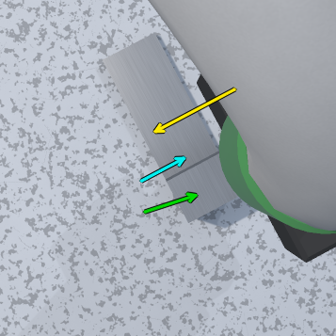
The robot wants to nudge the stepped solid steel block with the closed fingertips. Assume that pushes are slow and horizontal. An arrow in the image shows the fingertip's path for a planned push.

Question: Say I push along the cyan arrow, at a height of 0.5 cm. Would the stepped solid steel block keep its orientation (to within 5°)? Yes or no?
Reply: Yes
